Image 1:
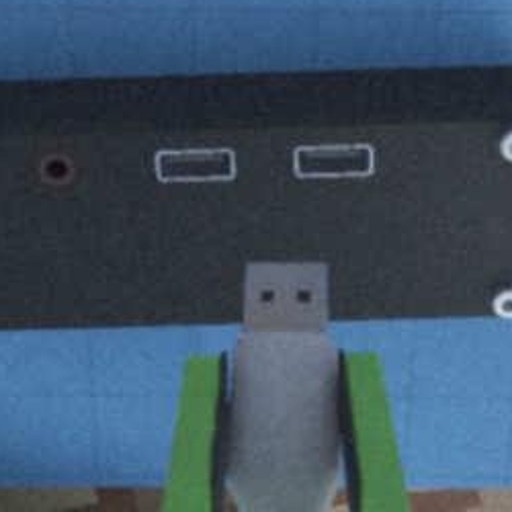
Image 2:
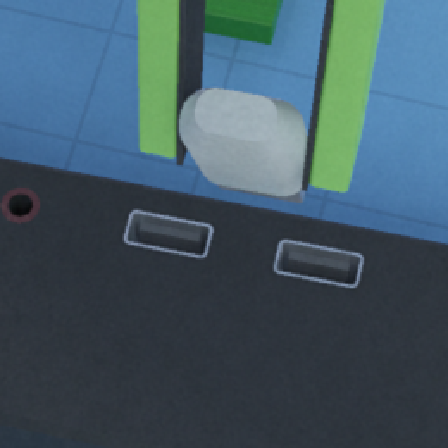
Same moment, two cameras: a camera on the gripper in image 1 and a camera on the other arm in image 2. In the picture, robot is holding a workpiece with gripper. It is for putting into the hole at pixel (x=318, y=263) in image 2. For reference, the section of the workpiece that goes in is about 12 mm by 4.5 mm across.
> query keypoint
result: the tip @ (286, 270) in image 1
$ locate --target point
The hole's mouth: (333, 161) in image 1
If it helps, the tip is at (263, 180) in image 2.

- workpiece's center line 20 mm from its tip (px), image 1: (284, 402)
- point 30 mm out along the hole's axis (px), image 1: (346, 277)
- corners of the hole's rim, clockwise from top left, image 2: (282, 241), (361, 256), (355, 286), (275, 270)
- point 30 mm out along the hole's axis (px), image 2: (330, 164)
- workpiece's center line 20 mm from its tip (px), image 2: (249, 146)
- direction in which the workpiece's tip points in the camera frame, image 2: [0.12, -0.04, 0.99]
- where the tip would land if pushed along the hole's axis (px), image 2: (261, 263)
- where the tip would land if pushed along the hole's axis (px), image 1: (283, 171)

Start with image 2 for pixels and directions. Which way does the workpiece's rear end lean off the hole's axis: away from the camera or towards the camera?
towards

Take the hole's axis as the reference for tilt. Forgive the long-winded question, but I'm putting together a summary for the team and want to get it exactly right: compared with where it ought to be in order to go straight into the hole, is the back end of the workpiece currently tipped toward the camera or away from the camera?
Toward

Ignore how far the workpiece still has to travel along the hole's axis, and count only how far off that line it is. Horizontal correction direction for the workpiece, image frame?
right

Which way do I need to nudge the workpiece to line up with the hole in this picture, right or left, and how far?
Right, 9 mm

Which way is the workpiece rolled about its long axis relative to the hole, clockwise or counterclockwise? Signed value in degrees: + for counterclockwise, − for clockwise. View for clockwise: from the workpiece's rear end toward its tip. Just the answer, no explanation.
-1

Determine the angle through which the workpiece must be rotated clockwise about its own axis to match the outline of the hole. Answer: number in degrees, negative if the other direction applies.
-1

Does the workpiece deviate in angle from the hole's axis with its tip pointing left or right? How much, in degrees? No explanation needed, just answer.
5° right

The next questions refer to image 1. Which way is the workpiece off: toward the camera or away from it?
Away from the camera, 1 mm.

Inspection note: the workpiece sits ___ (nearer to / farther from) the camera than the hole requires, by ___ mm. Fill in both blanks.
Farther from, 1 mm
